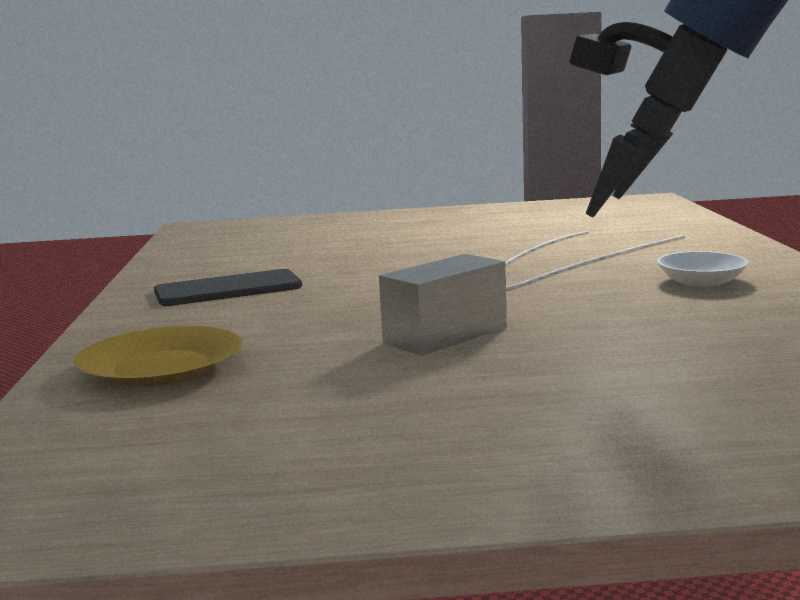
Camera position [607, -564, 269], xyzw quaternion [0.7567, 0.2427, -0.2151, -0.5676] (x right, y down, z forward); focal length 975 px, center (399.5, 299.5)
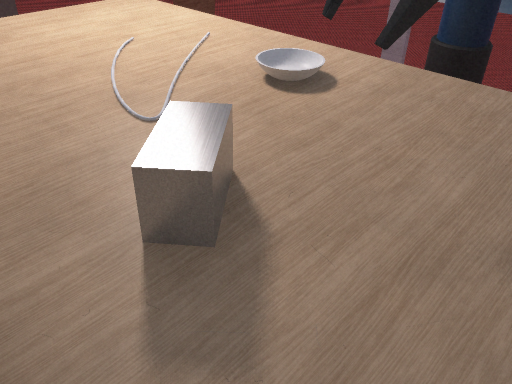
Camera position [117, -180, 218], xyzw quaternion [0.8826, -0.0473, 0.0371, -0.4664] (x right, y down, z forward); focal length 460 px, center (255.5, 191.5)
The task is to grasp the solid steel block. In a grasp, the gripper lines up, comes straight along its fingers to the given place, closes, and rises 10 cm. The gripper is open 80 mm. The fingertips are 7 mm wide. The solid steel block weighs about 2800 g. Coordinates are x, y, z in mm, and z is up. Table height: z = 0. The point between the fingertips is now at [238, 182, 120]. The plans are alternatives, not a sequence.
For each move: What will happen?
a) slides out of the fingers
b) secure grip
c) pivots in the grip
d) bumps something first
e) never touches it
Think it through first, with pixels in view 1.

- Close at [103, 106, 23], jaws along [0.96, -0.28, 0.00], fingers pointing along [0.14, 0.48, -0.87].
Open fingertips: [400, 309] and [455, 326]
Their height above the table: 23 mm
Way in: clear.
The fingers overlap it by 49 mm from their tips.
Width at the pads: 53 mm
Once gripped, the pads press on it about 5° from head-on.
Weight: about 2800 g
Center of mass: [444, 302]
That's more twist than the pads can resist.
Answer: c

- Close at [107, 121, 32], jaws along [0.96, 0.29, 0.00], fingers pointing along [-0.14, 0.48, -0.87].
Open fingertips: [399, 301] and [483, 306]
Their height above the table: 32 mm
Way in: a finger hits the solid steel block at [387, 274].
Answer: d
